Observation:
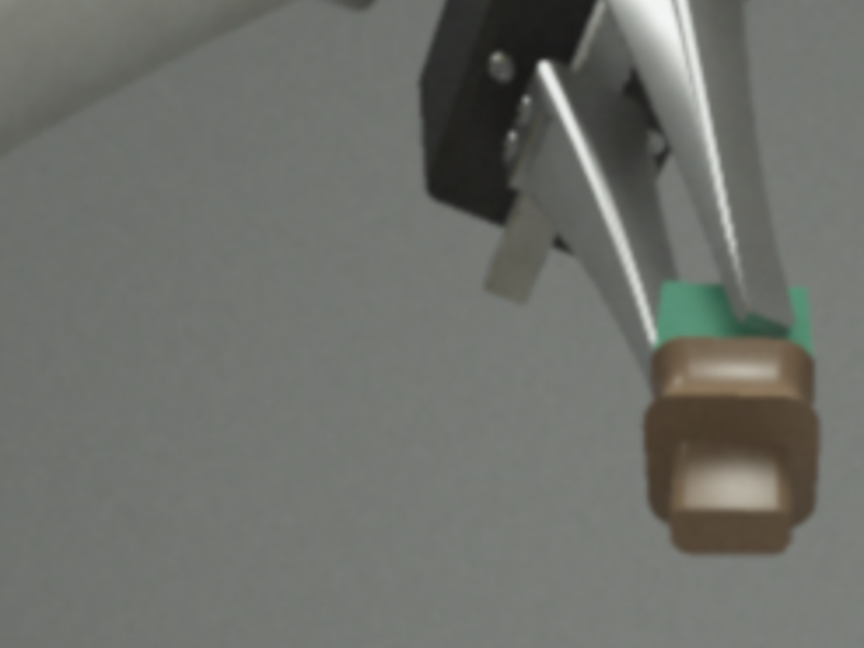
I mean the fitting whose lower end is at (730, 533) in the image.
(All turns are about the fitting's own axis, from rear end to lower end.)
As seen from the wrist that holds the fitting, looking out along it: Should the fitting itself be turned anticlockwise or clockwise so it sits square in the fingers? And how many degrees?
28° anticlockwise
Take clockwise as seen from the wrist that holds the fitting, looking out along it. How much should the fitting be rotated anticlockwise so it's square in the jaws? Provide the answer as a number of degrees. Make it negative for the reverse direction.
+28
